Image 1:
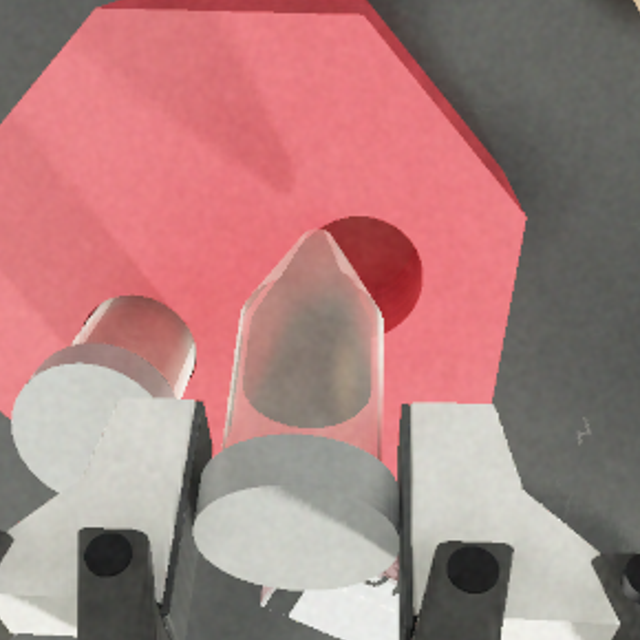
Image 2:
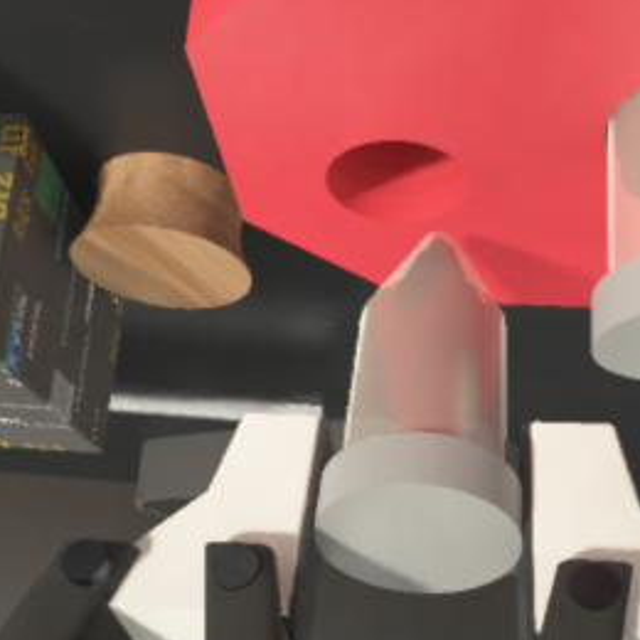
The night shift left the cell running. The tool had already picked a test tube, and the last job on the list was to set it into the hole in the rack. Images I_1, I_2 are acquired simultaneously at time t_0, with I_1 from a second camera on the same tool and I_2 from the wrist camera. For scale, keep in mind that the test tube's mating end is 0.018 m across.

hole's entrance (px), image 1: (357, 280)
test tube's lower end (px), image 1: (317, 241)
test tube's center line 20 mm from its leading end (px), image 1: (309, 350)
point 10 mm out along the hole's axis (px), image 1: (356, 306)
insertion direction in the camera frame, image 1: [0.13, -0.52, 0.84]
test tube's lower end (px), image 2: (438, 245)
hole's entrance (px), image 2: (397, 184)
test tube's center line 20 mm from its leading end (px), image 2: (431, 352)
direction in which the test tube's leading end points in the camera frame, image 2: [0.10, -0.81, 0.58]
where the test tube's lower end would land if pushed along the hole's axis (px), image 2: (440, 214)
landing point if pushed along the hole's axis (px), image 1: (318, 231)
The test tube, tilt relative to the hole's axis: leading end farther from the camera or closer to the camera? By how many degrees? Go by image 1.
22.0° closer
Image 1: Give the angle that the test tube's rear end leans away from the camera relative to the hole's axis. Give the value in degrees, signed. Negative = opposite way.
22.0
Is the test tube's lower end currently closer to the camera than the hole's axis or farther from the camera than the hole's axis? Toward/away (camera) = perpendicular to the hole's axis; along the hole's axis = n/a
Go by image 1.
closer
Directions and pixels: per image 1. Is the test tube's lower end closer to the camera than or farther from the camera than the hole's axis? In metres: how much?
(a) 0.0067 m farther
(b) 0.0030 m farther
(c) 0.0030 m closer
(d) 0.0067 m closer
d
